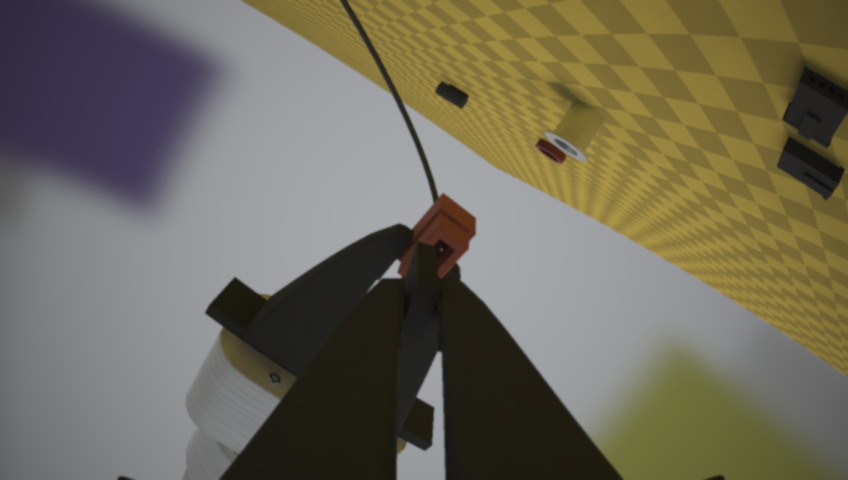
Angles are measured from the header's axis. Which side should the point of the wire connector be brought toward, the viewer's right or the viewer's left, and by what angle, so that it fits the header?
The viewer's right, 7°
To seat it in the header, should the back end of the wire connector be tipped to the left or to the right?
left
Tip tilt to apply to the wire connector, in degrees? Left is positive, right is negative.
-7°
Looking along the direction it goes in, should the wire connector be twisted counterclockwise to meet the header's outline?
No.
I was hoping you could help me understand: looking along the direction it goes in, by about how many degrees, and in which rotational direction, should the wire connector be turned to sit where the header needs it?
20° clockwise
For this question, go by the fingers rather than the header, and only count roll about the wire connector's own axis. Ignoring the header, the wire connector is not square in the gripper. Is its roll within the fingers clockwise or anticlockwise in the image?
Clockwise
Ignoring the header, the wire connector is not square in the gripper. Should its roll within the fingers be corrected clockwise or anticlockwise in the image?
Anticlockwise
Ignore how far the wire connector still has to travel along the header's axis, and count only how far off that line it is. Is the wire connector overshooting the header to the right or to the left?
left
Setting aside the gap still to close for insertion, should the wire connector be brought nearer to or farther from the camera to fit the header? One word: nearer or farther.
farther
